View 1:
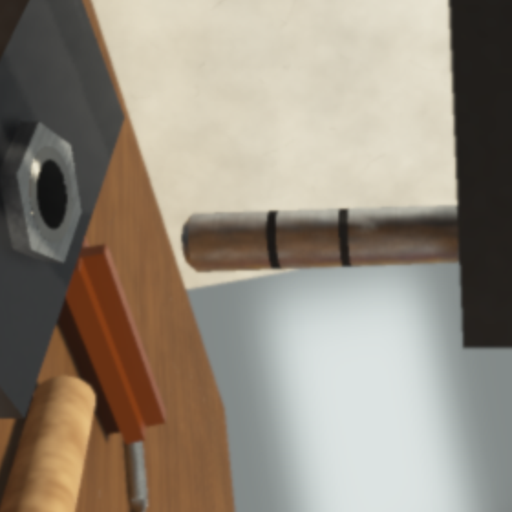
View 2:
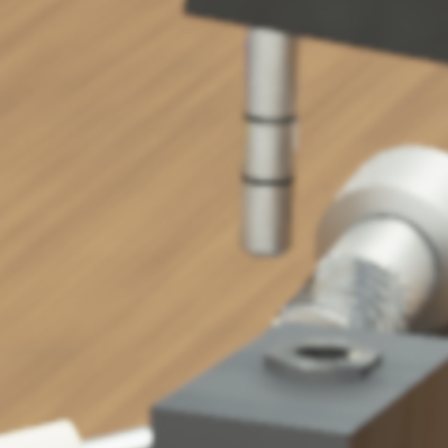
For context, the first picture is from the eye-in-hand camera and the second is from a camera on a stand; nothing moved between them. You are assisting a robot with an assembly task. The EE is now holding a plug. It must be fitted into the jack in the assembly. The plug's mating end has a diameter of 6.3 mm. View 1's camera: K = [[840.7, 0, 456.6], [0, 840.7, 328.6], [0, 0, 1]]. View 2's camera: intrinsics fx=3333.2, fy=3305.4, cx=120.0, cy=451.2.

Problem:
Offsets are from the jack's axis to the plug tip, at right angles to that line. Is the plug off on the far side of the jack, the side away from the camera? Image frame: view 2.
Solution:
Yes
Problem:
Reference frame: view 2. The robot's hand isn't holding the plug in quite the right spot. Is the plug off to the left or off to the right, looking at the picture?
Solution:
It's off to the left.
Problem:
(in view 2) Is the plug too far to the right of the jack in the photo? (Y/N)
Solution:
N
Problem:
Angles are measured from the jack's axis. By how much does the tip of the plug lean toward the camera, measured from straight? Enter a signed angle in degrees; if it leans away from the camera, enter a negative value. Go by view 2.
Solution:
-3°
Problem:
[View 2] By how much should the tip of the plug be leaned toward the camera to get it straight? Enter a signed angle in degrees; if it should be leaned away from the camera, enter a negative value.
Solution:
3°
